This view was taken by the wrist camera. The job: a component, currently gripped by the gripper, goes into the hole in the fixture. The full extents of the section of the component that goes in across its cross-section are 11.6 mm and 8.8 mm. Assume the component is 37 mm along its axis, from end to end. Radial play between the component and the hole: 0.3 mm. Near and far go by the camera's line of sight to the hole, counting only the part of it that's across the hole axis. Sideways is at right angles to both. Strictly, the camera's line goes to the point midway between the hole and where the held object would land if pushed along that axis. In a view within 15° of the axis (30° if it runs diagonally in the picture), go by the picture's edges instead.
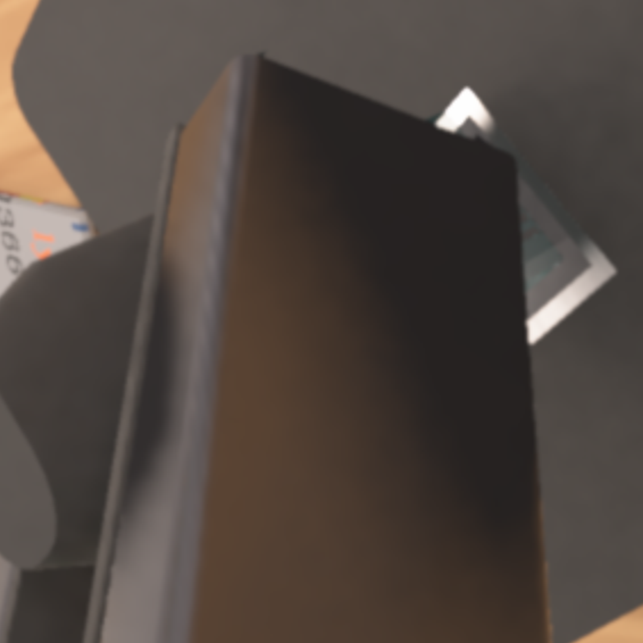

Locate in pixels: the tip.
[477, 210]
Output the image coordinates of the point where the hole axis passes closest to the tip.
[472, 232]
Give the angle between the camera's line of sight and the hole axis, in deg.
44
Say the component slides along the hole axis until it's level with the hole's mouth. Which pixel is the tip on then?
[505, 195]
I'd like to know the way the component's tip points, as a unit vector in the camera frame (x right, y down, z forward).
[0.72, -0.23, 0.65]
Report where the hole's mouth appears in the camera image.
[499, 216]
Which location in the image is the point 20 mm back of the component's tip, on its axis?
[253, 325]
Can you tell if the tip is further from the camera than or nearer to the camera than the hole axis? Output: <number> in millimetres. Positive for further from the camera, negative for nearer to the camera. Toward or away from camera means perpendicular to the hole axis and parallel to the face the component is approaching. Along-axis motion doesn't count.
-1
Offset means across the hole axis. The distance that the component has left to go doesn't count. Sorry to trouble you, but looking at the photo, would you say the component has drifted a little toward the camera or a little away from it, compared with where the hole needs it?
toward
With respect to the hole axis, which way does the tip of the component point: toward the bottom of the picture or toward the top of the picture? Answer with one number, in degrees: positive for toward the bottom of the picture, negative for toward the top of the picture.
1
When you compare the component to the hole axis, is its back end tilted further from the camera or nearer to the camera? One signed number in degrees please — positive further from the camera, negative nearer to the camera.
-2
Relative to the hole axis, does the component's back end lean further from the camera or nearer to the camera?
Nearer
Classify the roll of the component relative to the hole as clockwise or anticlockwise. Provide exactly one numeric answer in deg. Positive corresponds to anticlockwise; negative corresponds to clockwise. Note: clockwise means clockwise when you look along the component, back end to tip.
0
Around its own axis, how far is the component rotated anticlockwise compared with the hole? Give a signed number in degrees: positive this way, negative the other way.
0
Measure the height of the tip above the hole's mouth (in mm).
3
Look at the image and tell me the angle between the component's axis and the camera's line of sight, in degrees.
42
